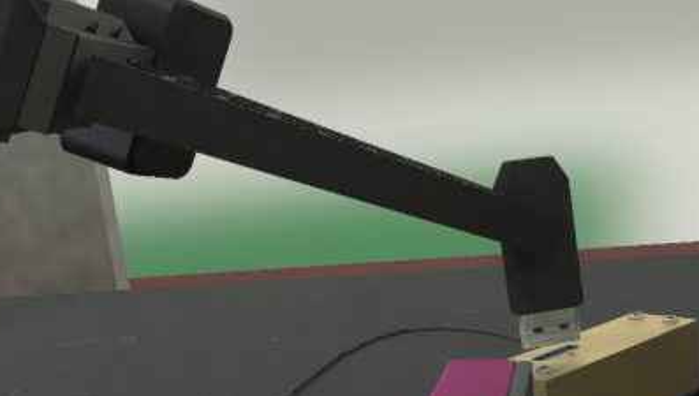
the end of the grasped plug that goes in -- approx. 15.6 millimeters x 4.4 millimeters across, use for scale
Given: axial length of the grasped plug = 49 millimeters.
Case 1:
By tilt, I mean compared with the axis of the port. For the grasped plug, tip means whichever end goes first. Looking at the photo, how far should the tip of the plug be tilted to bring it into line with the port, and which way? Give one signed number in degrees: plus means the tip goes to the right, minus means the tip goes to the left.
-2°
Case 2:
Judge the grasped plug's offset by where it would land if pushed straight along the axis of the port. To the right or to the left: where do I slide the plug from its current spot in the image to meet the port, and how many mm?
To the right, 1.0 mm
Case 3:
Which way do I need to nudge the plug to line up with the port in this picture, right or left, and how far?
Right, 1.0 mm
